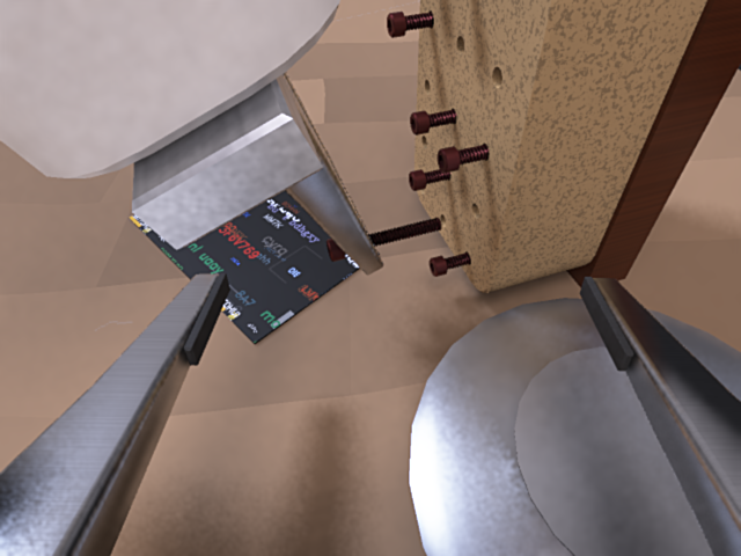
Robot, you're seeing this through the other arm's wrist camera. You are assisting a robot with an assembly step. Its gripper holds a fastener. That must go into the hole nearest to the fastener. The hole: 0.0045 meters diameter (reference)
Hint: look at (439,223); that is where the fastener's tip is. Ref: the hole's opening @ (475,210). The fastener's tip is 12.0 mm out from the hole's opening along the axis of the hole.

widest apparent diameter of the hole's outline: 16 px
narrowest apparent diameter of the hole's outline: 7 px
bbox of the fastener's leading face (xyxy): [436, 217, 442, 230]
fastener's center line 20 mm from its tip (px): (371,240)
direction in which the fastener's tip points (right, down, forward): [0.95, -0.25, 0.20]
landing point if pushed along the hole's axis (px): (477,214)
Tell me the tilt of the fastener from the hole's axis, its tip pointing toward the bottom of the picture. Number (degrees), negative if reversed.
0
